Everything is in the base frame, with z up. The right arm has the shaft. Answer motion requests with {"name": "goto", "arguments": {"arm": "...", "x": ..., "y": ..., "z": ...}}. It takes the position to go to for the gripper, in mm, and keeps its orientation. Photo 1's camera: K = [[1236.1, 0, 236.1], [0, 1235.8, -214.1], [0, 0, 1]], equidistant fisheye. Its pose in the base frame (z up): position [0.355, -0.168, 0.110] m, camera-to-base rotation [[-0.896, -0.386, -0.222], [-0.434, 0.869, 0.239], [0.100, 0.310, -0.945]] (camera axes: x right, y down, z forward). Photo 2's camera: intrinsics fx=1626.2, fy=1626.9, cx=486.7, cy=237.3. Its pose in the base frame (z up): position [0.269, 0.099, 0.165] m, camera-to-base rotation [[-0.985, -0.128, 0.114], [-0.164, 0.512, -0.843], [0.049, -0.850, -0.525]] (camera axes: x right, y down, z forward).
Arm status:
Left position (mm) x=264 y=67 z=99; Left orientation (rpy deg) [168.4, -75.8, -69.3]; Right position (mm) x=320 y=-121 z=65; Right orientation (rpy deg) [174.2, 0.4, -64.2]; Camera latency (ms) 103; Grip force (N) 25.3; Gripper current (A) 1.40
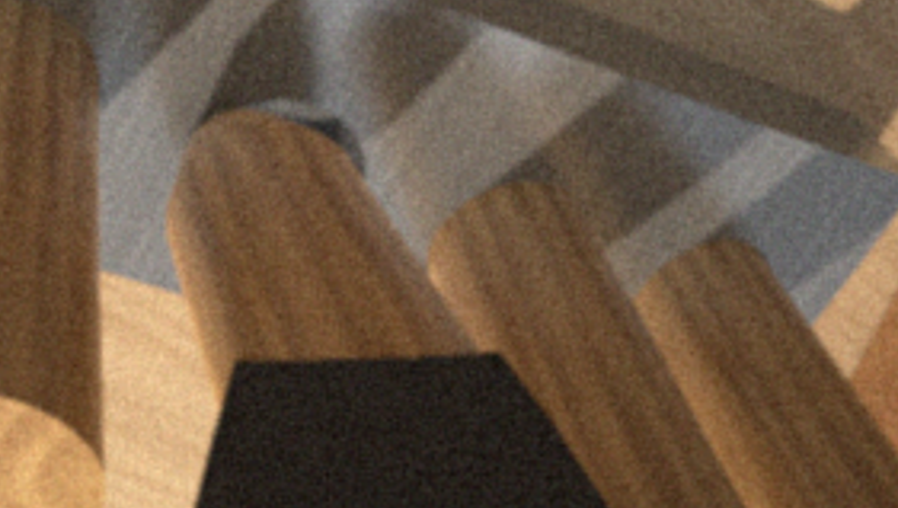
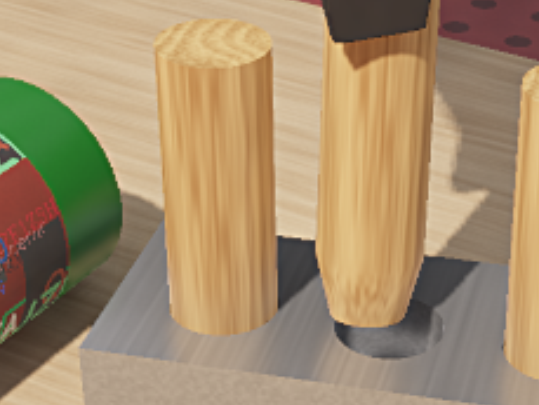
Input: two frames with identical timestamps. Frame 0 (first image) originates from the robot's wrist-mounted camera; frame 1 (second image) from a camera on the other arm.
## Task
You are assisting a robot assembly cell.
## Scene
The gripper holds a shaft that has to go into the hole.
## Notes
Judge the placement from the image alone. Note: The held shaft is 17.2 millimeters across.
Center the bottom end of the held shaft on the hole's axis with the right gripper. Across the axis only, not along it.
{"name": "goto", "arguments": {"arm": "right", "x": 316, "y": -120, "z": 65}}
